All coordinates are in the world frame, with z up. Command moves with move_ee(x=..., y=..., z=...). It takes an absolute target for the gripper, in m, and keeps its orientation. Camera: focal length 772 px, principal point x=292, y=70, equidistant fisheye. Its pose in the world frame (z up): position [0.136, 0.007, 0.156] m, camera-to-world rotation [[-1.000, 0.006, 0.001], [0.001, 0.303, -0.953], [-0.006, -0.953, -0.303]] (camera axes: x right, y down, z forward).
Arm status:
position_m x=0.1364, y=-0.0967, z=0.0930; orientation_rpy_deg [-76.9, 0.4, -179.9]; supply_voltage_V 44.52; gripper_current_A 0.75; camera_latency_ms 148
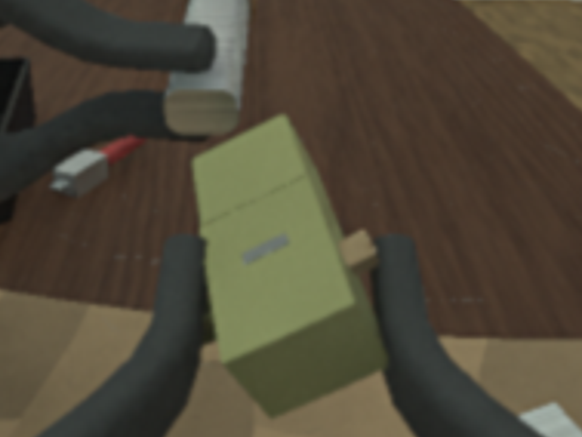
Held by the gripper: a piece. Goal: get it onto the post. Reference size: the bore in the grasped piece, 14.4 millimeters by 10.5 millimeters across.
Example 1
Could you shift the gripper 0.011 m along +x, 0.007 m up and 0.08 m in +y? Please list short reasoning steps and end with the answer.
Now at x=0.1364, y=-0.0967, z=0.0930
Move by x=0.0110, y=0.0800, z=0.0070
x: 0.1364 + 0.0110 = 0.1474
y: -0.0967 + 0.0800 = -0.0167
z: 0.0930 + 0.0070 = 0.1000
Answer: move_ee(x=0.1474, y=-0.0167, z=0.1000)
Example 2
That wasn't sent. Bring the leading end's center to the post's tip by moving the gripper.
move_ee(x=0.1469, y=-0.1050, z=0.1006)
